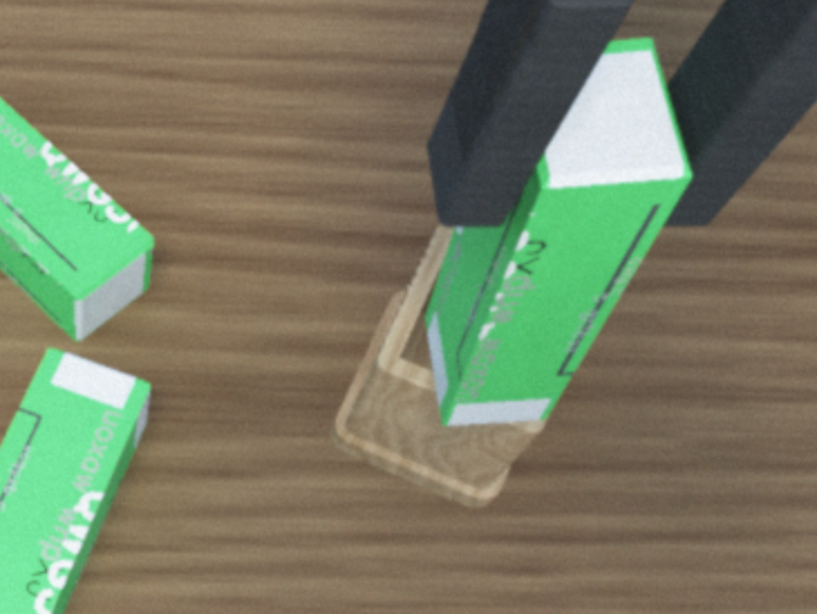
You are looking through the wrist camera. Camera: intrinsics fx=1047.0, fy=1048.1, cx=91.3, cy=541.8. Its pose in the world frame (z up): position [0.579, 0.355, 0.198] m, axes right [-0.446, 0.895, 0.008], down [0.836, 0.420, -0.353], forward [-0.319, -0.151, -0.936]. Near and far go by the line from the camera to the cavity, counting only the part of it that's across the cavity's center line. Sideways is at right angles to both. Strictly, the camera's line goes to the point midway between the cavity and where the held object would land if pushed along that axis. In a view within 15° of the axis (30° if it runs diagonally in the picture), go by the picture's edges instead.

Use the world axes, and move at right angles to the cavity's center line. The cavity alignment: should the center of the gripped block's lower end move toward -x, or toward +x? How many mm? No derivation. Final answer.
16.3 mm -x
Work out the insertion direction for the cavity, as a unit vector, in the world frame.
[0.00, 0.00, -1.00]
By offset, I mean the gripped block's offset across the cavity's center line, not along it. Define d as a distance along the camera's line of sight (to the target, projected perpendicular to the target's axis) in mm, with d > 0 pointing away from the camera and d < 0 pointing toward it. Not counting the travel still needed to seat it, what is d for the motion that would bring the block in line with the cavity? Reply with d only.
15.9
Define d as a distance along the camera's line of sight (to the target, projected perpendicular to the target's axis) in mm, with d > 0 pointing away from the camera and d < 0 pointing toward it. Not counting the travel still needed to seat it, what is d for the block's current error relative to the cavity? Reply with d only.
-15.9
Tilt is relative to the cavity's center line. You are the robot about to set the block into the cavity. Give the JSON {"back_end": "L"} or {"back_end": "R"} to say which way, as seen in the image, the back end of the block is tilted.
{"back_end": "L"}
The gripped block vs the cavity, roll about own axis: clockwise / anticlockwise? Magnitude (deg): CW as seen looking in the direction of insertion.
27 deg anticlockwise
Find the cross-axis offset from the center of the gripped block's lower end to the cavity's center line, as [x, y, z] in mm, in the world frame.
[-16.3, -1.0, 0.0]
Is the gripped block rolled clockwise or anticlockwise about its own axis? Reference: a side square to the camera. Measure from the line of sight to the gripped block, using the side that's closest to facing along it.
anticlockwise
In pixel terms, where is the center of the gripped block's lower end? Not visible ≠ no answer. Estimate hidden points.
(482, 369)
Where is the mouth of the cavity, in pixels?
(489, 321)
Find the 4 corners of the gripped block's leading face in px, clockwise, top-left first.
(430, 324), (517, 318), (537, 417), (445, 423)
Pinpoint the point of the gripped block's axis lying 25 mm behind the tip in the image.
(521, 282)
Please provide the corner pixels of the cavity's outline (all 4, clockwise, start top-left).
(453, 237), (577, 286), (528, 412), (399, 357)
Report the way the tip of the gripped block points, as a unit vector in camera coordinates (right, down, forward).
[0.11, 0.38, 0.92]
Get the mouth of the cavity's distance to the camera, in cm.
21.2 cm
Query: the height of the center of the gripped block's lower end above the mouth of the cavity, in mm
8.4
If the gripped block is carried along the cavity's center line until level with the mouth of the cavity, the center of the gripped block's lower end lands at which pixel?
(465, 393)
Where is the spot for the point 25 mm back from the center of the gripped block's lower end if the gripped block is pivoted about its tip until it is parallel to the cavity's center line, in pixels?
(541, 285)
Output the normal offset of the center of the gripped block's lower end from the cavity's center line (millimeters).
16.3
